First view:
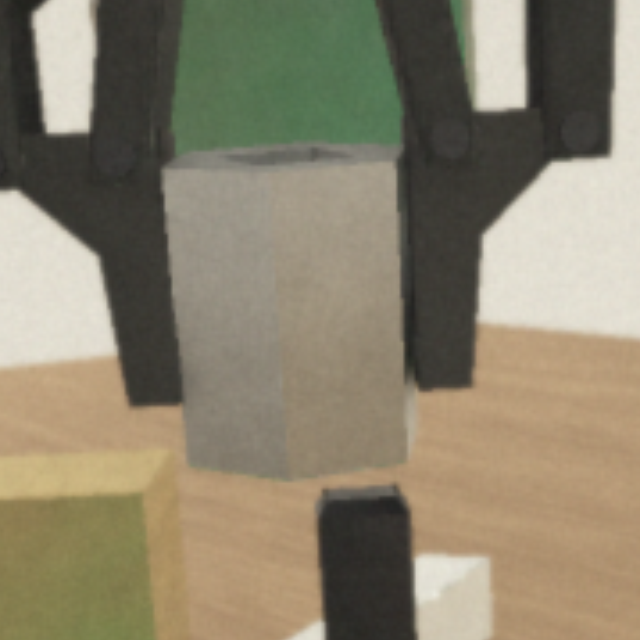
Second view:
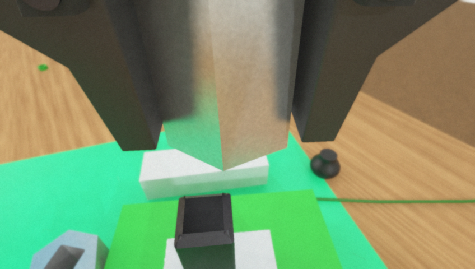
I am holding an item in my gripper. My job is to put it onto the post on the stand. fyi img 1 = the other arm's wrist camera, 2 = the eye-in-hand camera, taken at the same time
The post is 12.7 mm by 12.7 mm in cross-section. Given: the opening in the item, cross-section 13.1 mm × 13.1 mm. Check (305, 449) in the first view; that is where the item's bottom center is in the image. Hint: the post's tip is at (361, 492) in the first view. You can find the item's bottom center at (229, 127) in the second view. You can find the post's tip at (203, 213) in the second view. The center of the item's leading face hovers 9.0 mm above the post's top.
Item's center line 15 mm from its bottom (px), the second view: (226, 71)
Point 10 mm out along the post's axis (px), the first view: (356, 417)
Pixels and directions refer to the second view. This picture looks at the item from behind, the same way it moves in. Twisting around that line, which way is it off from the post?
Counterclockwise.
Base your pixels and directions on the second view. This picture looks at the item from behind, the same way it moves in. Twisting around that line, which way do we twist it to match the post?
Clockwise.
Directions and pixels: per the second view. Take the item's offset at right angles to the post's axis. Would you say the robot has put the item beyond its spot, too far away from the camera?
Yes
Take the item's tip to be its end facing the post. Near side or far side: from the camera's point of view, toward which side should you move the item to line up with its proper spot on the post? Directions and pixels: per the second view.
Near side
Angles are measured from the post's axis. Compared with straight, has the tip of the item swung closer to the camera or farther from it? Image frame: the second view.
closer
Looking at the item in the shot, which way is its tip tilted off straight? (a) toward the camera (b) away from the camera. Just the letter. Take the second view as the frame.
a
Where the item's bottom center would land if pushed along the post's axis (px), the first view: (309, 521)
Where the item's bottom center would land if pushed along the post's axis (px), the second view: (230, 152)
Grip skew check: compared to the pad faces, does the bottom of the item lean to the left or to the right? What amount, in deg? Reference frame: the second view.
1° right
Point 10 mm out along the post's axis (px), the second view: (198, 186)
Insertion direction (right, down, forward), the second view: [0.02, 0.75, 0.67]
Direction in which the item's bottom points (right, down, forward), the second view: [0.03, 0.80, 0.60]
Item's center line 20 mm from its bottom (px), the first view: (295, 286)
